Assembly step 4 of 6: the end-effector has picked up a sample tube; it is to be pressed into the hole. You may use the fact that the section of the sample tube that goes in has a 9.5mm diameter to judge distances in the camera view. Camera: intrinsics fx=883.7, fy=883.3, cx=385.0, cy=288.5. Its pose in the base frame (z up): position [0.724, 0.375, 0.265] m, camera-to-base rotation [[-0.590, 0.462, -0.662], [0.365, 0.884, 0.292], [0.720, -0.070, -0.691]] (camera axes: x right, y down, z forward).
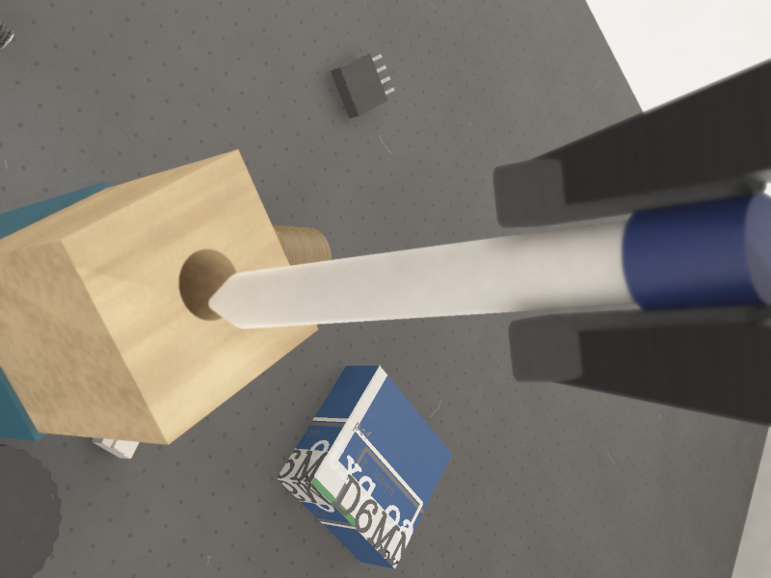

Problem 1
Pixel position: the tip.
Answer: (214, 303)
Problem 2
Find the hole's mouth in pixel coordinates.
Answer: (209, 284)
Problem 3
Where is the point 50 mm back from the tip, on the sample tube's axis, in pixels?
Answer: (428, 282)
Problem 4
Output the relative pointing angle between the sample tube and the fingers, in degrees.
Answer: 0°
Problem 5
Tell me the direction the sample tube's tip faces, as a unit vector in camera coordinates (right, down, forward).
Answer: [-0.72, 0.07, 0.69]
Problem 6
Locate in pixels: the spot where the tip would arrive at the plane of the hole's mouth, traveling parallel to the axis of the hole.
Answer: (197, 305)
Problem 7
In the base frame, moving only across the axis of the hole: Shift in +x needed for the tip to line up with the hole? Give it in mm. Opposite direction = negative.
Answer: -4
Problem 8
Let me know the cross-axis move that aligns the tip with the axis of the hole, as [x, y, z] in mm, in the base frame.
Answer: [-4.2, -2.0, 0.0]
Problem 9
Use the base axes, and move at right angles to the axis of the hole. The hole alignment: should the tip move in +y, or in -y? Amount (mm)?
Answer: -y, 2 mm
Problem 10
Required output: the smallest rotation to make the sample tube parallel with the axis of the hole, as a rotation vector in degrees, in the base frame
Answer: [0, 0, 0]
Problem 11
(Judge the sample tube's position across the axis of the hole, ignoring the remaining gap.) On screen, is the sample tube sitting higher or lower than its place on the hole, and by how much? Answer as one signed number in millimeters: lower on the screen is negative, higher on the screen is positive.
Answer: -3 mm
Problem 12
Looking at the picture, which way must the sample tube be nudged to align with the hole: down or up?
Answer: Up
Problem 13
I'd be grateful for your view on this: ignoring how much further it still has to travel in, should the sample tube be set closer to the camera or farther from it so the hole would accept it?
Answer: farther
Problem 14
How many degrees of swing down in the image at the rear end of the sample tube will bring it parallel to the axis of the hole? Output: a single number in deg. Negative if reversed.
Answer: 0
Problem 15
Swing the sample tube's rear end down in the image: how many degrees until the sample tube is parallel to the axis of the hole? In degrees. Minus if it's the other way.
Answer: 0
